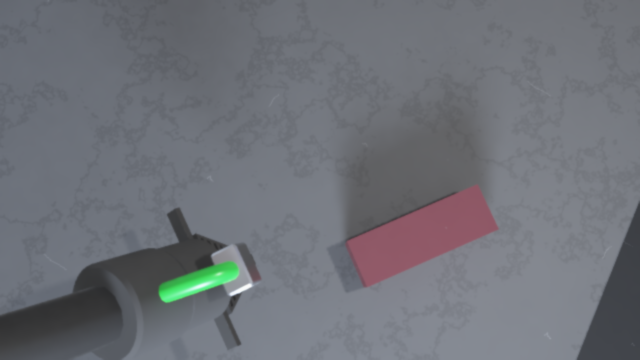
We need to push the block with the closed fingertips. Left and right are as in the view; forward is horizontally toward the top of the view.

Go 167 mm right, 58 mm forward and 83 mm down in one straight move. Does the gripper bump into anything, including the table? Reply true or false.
true
